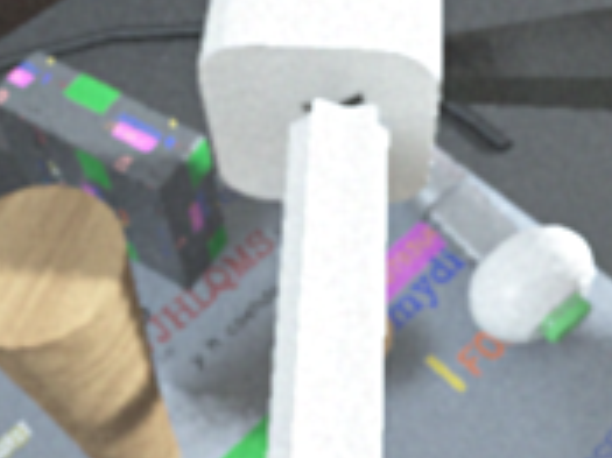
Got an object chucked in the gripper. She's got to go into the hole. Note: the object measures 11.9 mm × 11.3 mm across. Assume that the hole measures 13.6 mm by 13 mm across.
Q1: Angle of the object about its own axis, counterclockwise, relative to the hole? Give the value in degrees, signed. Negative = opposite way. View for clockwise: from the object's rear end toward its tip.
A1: -26
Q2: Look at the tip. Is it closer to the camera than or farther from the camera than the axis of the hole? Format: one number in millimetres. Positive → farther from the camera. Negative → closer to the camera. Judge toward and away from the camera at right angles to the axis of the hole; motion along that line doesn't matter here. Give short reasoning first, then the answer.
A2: Tip at (340, 121), hole at (343, 122)
Gap along the axis ≈ 2.5 mm
Pushed straight in, it lands at (341, 104)
Its miss has a component of 18.4 px closer to the camera
Scale that way ≈ 4.52 px/mm
Offset = 18.4 / 4.52 = 4.1 mm
=> -4.1
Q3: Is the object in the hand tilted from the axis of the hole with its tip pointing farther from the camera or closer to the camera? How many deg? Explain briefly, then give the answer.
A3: If it were straight, the object would be seen about 56° from end-on
It's seen about 65° from end-on
Its rear end leans 65 - 56 = 9° farther from the camera, so its tip points closer to the camera
=> Closer, 9°
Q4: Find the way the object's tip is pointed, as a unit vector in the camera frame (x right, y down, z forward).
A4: [0.02, -0.89, 0.46]
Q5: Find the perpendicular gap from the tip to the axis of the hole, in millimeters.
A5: 4.1 mm
